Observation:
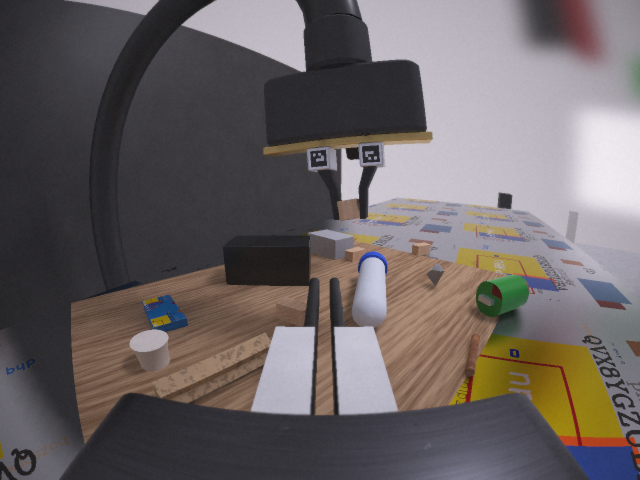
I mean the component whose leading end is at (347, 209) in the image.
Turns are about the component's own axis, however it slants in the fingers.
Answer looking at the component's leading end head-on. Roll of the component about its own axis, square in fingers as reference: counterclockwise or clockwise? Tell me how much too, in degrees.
counterclockwise, 6°
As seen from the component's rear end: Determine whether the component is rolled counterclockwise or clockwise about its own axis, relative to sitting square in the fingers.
clockwise
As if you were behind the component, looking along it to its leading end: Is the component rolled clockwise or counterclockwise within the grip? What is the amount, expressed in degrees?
clockwise, 6°
